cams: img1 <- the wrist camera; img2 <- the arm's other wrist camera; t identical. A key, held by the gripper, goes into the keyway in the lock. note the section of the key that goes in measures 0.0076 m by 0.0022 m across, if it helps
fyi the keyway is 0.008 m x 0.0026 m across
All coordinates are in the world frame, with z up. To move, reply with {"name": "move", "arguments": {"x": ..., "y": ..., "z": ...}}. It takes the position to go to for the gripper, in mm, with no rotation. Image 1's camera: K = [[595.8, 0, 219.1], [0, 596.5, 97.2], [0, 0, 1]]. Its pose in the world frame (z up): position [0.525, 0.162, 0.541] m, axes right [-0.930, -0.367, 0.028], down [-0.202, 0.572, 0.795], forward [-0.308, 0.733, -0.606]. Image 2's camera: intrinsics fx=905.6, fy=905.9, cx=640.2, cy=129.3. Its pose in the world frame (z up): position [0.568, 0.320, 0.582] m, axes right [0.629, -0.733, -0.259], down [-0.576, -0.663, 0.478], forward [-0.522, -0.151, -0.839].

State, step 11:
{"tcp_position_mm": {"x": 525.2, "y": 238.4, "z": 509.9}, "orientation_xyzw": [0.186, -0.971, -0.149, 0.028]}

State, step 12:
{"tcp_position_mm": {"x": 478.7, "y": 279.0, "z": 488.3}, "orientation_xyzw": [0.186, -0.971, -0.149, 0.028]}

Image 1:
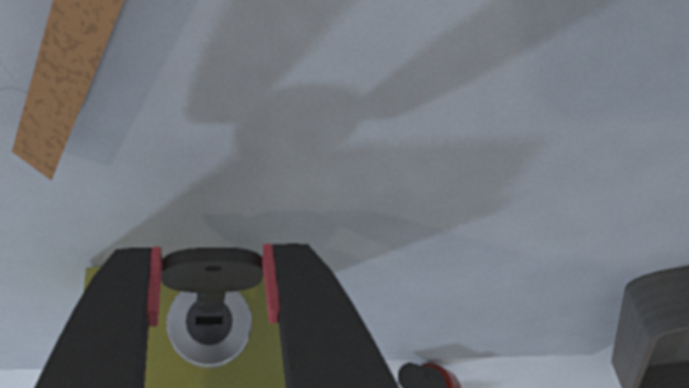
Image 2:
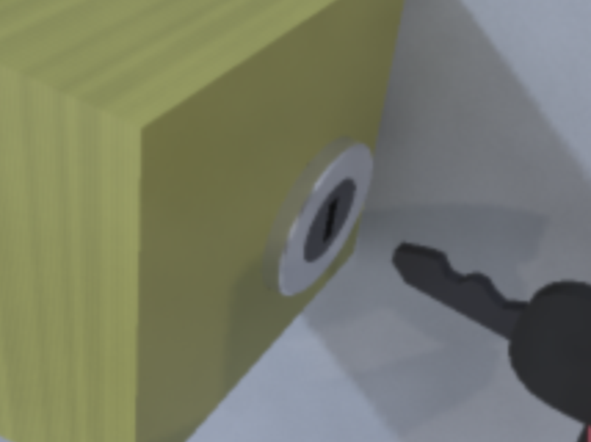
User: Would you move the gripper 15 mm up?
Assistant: {"name": "move", "arguments": {"x": 478.7, "y": 279.0, "z": 503.3}}
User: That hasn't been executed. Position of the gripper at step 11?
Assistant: {"x": 525.2, "y": 238.4, "z": 509.9}
